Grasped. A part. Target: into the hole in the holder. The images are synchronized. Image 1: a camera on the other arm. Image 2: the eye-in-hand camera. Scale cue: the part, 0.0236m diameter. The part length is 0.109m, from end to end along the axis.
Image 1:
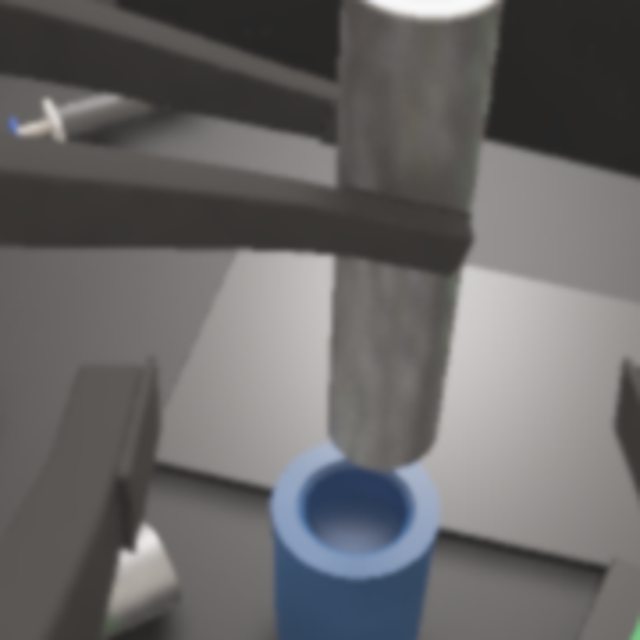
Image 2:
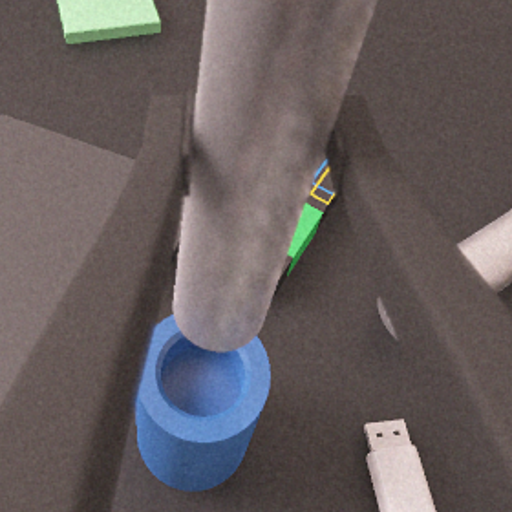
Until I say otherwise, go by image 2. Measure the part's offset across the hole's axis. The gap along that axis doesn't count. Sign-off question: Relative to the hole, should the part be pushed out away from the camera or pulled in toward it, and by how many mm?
In toward the camera, 4 mm
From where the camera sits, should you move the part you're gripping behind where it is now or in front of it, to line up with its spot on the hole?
In front
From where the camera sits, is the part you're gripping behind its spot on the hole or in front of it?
Behind
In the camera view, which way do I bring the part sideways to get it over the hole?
To the left
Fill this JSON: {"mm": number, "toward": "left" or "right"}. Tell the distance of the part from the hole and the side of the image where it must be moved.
{"mm": 1, "toward": "left"}
